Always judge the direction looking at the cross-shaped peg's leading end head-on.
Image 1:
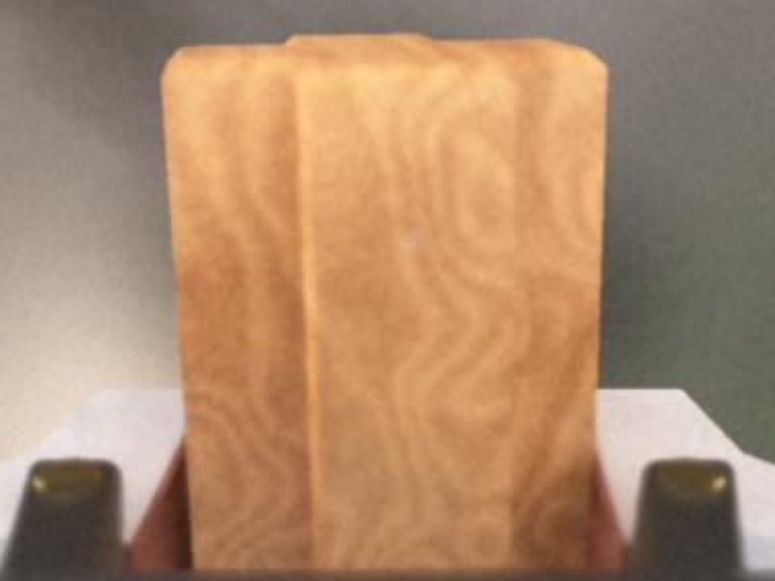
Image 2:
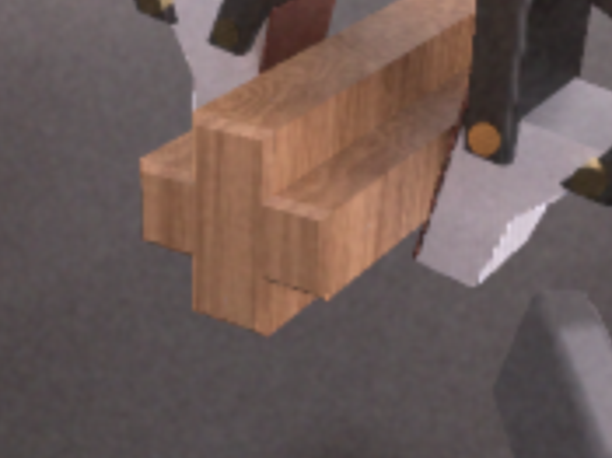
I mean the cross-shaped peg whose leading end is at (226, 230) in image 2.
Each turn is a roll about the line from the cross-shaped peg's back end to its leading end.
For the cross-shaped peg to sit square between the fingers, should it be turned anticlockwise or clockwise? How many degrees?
10.3 degrees clockwise
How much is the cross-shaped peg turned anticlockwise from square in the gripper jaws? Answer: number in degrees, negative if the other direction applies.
10.3
